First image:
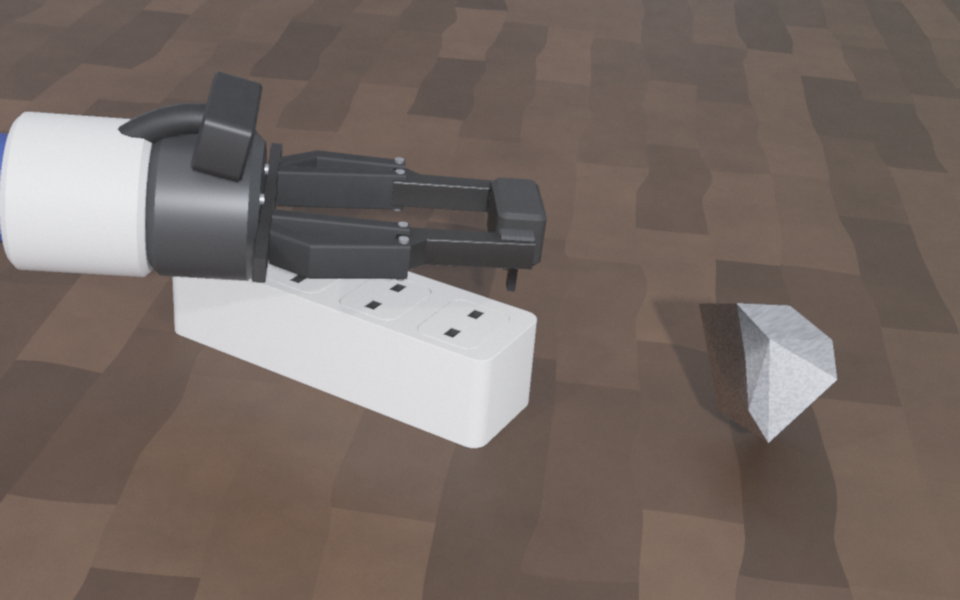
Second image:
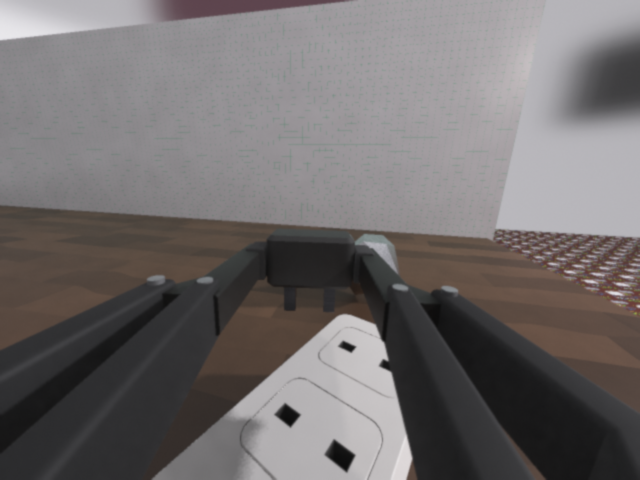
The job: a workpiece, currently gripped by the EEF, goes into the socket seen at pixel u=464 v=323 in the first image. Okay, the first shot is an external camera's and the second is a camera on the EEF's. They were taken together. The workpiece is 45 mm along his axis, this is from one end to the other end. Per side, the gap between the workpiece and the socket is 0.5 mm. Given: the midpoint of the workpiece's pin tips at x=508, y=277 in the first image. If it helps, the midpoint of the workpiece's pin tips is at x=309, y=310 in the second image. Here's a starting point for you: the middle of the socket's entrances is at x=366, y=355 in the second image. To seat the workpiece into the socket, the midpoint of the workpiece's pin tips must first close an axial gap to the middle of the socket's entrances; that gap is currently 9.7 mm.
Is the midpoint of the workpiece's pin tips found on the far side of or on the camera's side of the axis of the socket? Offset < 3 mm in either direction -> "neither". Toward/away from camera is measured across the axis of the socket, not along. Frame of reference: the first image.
far side
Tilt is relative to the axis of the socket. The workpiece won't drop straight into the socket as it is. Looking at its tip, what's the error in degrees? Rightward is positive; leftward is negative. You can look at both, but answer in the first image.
-2°
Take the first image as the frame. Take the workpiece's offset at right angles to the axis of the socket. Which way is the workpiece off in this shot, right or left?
It's off to the right.
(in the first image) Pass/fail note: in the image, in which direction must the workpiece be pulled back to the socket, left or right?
Left
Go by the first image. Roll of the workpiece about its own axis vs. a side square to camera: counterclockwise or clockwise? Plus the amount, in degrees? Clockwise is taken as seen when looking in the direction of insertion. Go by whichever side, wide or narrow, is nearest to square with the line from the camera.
counterclockwise, 9°
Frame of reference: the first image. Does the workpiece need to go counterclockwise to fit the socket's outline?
No
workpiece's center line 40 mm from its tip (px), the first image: x=518, y=205
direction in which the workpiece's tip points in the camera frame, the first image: [-0.11, 0.87, 0.48]
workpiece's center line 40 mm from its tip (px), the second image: x=311, y=242
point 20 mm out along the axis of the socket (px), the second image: x=370, y=319
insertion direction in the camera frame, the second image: [-0.03, 0.97, 0.26]
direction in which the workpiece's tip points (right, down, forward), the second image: [-0.03, 0.97, 0.22]
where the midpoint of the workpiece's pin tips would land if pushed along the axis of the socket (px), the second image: x=309, y=325
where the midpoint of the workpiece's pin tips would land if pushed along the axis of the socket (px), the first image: x=506, y=295
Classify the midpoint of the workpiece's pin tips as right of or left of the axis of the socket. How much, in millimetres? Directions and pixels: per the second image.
left, 31.4 mm
